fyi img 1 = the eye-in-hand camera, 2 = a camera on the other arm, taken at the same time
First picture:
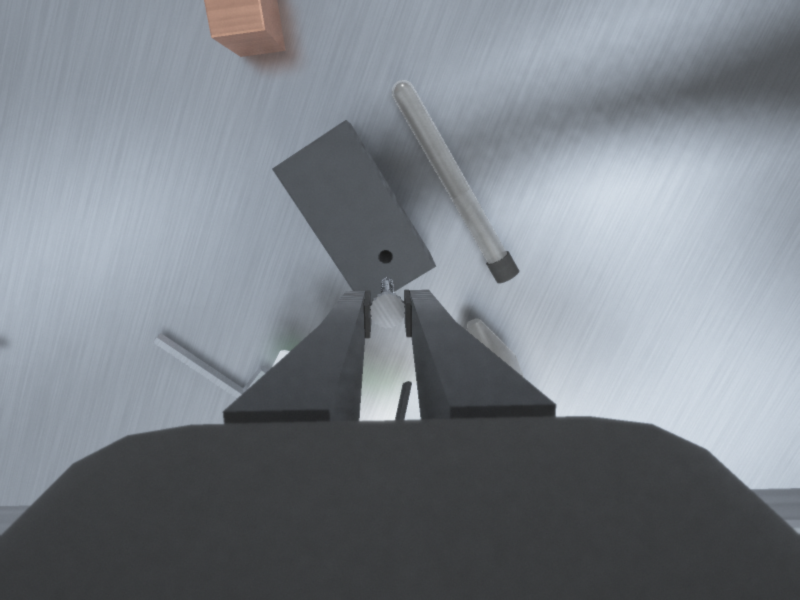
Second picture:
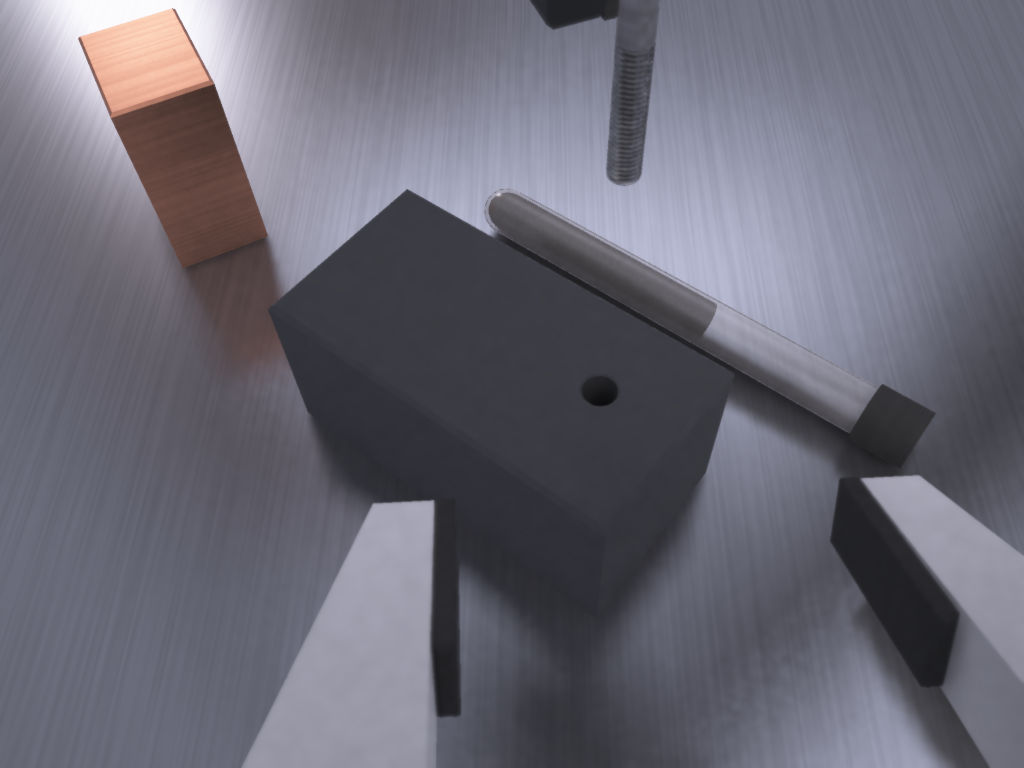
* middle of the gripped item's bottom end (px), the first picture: [387, 283]
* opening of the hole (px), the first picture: [385, 256]
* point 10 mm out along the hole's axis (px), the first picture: [385, 261]
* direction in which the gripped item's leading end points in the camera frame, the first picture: [-0.01, -0.25, 0.97]
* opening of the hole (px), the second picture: [600, 389]
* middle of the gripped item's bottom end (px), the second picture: [623, 174]
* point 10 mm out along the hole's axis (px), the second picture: [603, 350]
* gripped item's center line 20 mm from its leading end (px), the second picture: [637, 15]
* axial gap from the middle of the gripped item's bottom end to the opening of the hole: 43.4 mm
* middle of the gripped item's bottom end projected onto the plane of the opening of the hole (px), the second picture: [603, 390]
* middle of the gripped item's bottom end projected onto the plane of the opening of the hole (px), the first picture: [386, 257]
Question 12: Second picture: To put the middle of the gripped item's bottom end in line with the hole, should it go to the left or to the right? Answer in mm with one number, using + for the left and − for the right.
0.6
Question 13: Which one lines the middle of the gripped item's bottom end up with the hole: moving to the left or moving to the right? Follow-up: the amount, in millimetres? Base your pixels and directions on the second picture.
left, 0.6 mm
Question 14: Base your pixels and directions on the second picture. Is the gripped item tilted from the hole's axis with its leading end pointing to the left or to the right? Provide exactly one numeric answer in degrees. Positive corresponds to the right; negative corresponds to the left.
0.1
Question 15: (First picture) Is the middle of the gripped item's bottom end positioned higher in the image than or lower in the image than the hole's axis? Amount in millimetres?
lower, 0.4 mm
